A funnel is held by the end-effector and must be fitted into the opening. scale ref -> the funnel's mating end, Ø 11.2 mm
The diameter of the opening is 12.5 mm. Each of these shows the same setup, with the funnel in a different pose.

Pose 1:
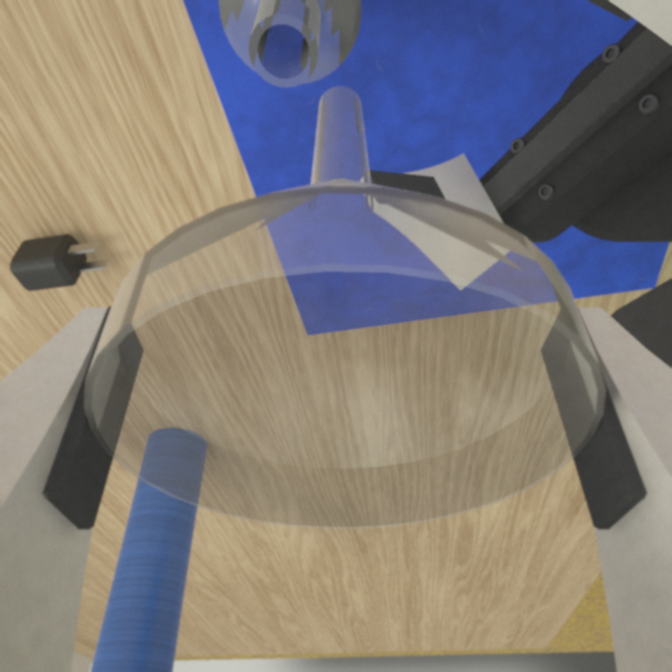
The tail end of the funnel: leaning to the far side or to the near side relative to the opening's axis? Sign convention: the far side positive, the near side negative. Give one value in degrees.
+2.7

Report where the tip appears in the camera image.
(340, 107)

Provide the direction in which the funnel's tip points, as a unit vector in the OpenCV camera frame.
[0.00, -0.78, 0.63]

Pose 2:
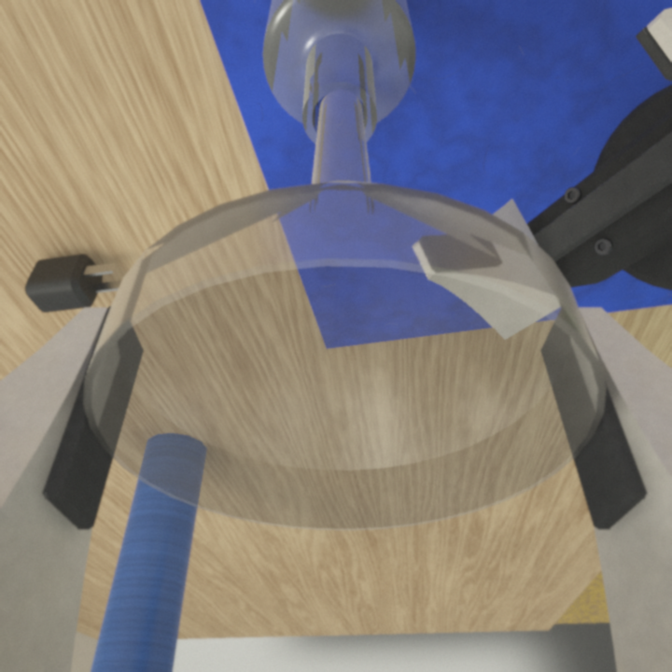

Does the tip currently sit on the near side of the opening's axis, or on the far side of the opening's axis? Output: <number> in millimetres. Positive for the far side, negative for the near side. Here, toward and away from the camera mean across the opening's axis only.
-4.6

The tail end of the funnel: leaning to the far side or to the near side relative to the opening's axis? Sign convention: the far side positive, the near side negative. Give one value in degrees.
-0.6

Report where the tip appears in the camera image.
(340, 110)

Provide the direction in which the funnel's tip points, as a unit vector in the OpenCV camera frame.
[0.00, -0.77, 0.64]

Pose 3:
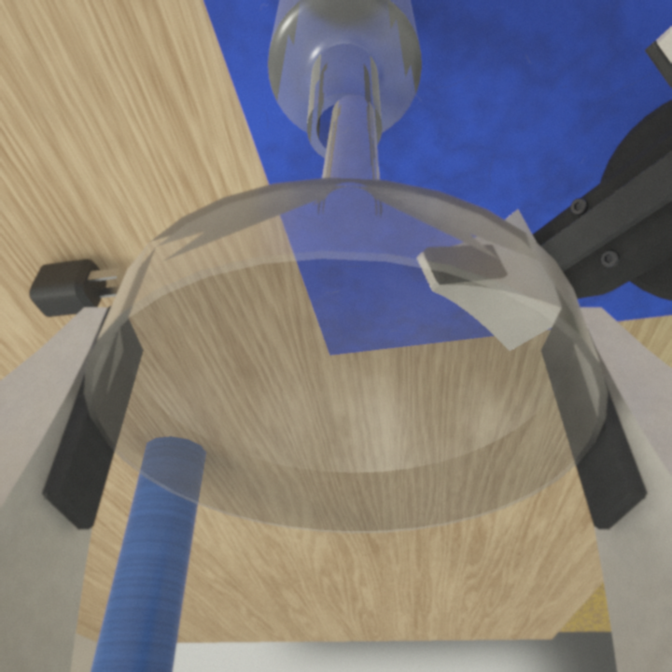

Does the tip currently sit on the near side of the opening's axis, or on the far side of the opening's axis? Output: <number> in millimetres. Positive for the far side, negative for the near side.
-4.6

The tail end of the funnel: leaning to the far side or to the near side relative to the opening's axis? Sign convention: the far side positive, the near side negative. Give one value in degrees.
-1.2

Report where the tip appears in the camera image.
(353, 115)

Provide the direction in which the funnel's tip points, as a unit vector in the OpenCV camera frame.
[0.04, -0.76, 0.65]

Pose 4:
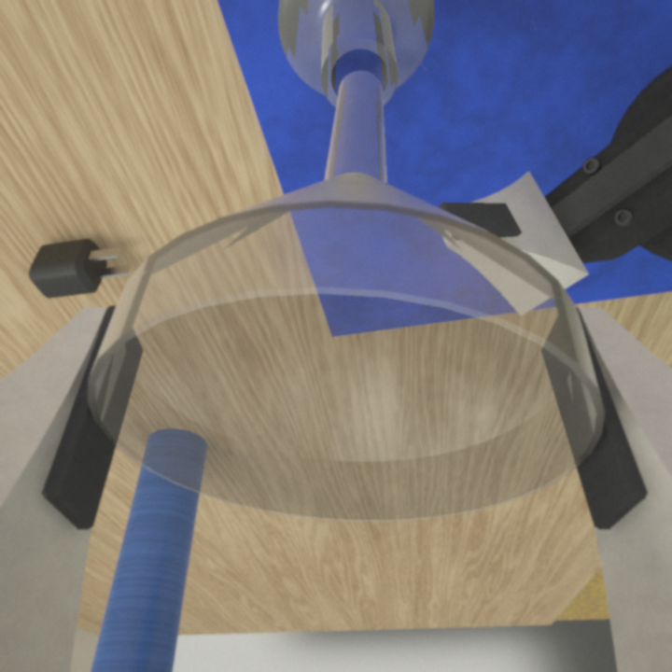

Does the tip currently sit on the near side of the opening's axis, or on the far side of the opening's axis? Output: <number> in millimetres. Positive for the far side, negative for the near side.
-1.5

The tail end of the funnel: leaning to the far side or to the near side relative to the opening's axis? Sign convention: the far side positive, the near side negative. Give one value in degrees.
+2.8

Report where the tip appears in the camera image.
(360, 92)

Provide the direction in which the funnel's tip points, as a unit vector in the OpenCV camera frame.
[0.06, -0.81, 0.58]

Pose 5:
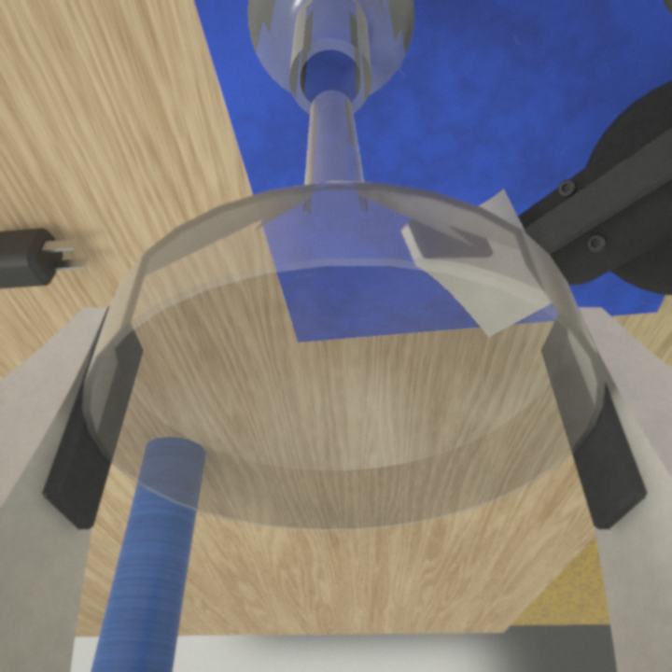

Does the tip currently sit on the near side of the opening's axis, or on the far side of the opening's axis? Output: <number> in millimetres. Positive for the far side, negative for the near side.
+6.1

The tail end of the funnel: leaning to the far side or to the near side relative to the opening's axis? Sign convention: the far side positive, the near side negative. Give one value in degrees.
-0.8

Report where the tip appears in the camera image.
(331, 111)

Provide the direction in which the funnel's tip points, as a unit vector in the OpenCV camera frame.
[-0.02, -0.77, 0.64]
